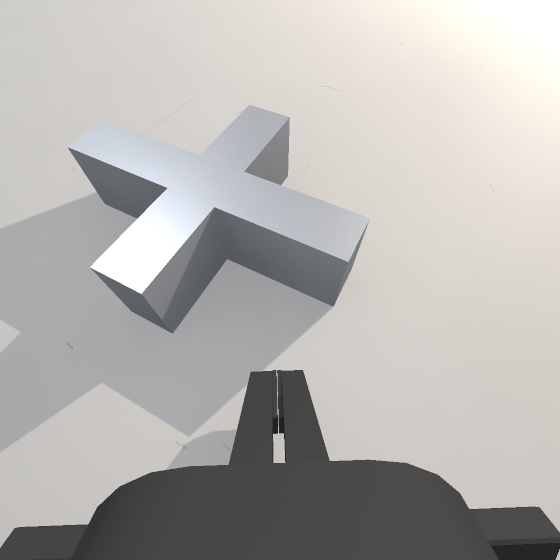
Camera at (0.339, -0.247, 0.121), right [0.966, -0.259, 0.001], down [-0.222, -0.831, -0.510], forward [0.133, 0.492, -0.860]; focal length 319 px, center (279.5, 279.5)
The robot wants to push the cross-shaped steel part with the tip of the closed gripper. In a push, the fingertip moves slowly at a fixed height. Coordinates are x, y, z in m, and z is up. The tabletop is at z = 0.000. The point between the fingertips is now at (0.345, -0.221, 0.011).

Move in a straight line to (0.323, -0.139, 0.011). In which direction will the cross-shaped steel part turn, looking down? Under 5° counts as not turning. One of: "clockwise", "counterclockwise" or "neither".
clockwise
